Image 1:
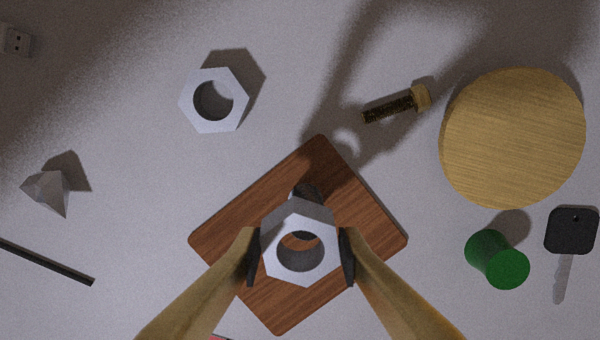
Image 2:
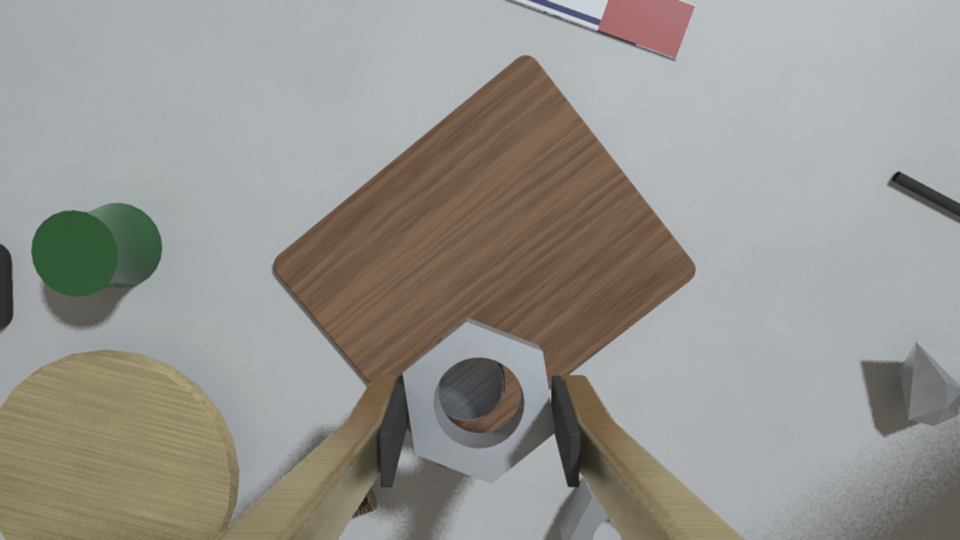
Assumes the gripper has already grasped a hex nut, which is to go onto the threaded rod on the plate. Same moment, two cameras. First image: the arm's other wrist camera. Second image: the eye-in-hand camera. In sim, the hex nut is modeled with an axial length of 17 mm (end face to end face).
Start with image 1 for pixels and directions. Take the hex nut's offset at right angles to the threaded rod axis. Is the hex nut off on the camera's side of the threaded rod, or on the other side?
the other side

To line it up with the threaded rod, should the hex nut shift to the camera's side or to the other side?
the camera's side

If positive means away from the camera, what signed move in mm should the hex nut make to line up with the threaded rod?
-1 mm

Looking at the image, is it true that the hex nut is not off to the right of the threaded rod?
Yes

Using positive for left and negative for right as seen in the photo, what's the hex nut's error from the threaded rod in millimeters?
+3 mm

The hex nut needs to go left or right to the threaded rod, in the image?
Right

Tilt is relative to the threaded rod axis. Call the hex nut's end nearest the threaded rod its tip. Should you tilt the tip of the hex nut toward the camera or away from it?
away
